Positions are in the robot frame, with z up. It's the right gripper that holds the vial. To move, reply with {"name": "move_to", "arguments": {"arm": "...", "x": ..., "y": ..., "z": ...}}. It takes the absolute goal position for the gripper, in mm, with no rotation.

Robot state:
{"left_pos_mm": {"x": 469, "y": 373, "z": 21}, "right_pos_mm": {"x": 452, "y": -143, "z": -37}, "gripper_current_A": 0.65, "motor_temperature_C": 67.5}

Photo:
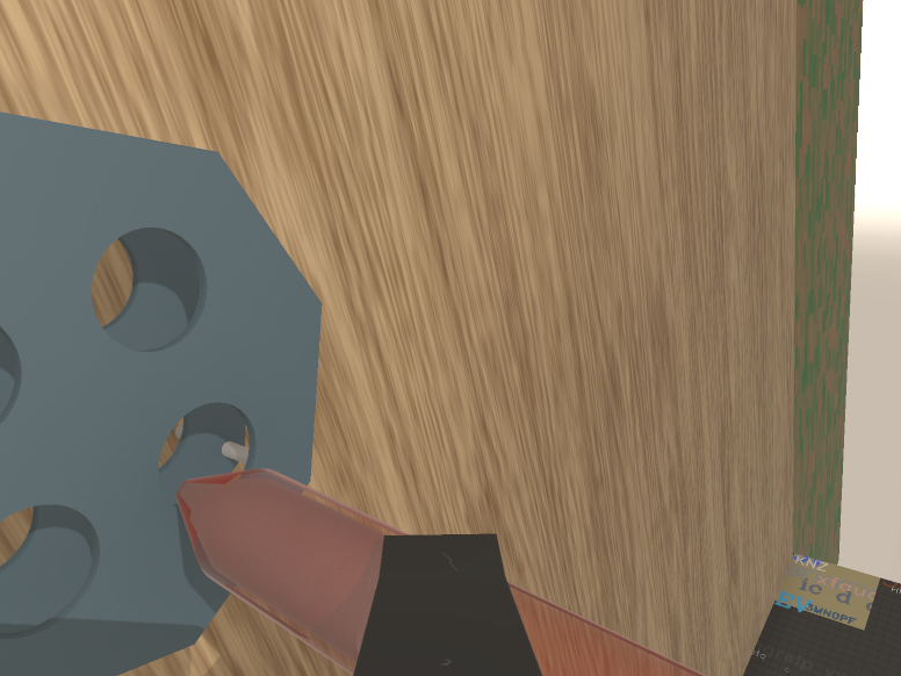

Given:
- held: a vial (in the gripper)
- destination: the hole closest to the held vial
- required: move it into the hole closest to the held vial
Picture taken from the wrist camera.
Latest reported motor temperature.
67.5 C
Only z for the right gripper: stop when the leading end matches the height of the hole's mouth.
{"name": "move_to", "arguments": {"arm": "right", "x": 452, "y": -143, "z": -39}}
